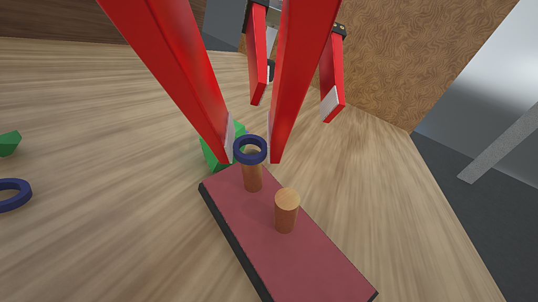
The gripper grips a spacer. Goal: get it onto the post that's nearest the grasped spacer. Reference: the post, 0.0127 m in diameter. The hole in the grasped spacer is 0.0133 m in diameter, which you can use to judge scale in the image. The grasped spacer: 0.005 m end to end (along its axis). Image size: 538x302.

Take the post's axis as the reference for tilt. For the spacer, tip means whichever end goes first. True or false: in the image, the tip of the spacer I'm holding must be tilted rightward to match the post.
True

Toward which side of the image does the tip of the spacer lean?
Left
